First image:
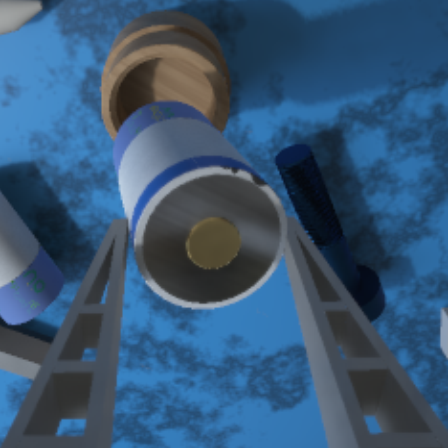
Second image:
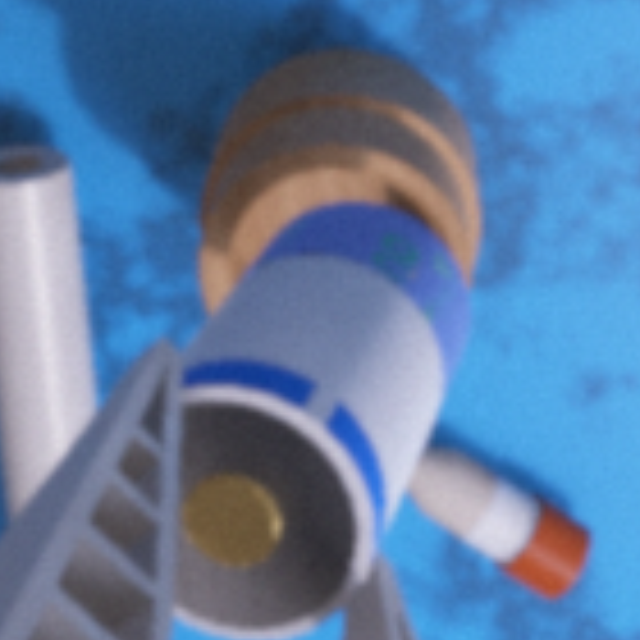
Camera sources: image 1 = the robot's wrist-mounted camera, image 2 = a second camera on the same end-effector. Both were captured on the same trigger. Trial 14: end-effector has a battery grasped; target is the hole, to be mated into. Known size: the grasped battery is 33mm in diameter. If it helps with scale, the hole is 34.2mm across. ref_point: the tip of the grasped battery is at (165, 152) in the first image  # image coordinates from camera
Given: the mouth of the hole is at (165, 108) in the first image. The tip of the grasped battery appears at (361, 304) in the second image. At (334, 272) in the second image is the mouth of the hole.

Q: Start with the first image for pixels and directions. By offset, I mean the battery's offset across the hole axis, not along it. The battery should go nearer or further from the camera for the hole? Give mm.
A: Nearer, 6.7 mm.
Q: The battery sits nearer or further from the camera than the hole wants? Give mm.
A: Further, 6.7 mm.
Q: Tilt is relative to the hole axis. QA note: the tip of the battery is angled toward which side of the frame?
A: Left
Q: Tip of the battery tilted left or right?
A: Left
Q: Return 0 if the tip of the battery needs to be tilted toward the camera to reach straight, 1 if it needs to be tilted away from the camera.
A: 0
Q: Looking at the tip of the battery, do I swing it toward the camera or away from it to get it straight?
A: Toward
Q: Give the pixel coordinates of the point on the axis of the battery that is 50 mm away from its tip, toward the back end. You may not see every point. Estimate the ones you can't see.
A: (201, 219)
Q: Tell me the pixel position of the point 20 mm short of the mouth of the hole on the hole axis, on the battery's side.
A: (165, 132)
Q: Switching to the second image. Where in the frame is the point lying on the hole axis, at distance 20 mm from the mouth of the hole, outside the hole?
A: (328, 331)
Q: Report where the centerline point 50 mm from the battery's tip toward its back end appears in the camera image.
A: (261, 470)
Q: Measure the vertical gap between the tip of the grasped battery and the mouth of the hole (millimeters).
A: 20.1 mm
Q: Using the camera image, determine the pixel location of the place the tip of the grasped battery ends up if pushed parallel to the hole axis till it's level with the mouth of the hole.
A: (365, 247)
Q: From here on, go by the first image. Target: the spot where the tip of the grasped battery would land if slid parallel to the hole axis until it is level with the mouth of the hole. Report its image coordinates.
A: (166, 126)
